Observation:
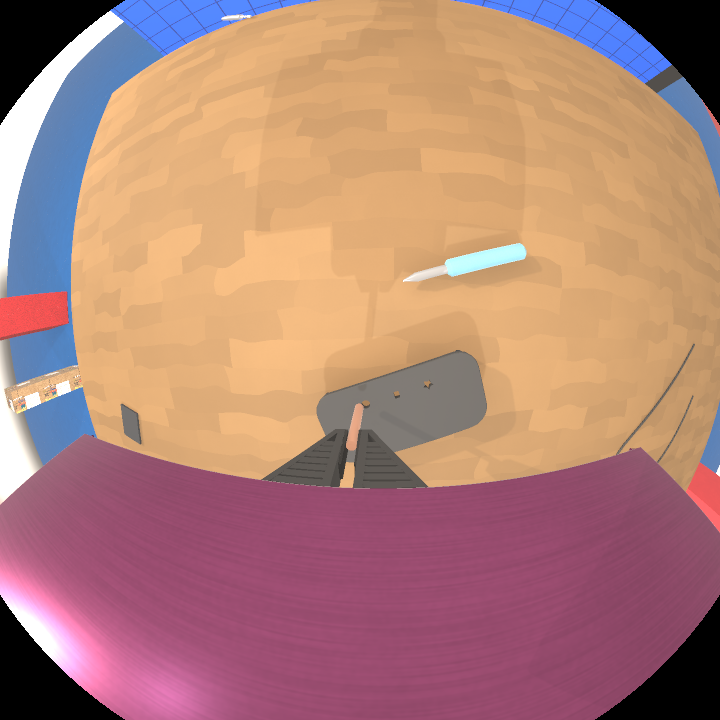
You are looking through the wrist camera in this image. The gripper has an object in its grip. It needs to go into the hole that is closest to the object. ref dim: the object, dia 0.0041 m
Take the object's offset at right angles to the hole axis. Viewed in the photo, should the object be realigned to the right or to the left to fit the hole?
Right

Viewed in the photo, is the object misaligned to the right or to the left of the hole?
Left
